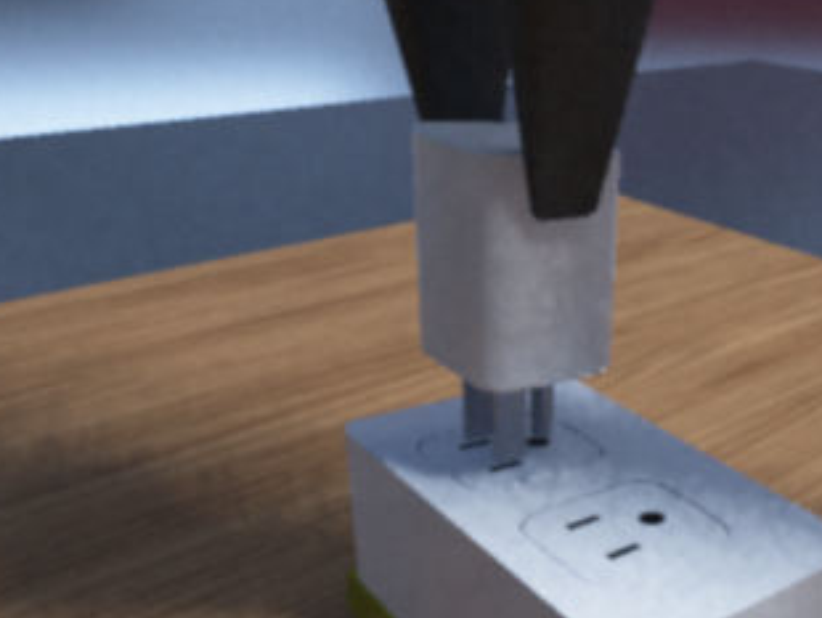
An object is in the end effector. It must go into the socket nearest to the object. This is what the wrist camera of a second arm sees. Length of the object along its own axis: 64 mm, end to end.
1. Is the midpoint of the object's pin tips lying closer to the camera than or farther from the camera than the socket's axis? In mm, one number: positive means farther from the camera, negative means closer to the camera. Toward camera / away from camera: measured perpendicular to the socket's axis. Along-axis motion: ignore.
-1.8
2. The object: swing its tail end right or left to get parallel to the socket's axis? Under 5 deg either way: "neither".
neither
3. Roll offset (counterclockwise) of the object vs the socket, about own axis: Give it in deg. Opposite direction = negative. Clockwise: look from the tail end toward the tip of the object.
0.0
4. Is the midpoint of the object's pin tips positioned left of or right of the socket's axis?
right
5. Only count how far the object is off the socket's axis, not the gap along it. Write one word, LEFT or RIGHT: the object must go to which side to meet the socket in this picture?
LEFT
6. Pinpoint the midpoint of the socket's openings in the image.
(512, 449)
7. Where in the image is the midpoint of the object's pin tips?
(517, 442)
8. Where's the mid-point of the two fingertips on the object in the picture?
(513, 199)
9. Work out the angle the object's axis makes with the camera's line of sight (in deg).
64.6 deg
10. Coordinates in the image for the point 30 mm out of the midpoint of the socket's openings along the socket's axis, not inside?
(509, 315)
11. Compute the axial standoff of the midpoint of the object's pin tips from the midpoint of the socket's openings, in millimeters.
2.5 mm
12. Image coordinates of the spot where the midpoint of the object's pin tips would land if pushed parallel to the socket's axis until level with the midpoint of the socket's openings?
(517, 452)
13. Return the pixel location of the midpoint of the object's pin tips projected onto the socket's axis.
(512, 438)
